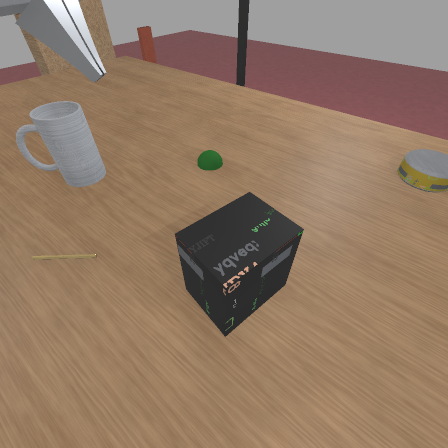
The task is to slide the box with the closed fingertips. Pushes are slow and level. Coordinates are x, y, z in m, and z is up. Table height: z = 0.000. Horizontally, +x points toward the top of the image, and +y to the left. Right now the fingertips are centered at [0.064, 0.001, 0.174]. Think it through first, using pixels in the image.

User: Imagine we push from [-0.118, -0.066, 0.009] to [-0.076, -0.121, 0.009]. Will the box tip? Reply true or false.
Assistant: Center of mass: [237, 262]
Path: [159, 306] to [213, 272]
The push is 0.009 m up, and the edge of the base is 0.052 m past the center of mass.
Tipping takes table friction over about 5.8, and most tables have less.
Answer: false
